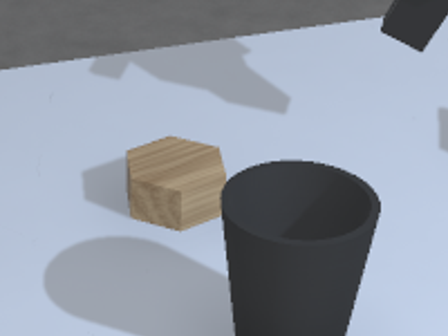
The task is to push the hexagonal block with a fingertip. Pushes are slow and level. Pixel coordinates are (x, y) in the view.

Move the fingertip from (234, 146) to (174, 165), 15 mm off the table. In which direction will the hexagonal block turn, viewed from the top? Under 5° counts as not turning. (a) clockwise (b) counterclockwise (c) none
b
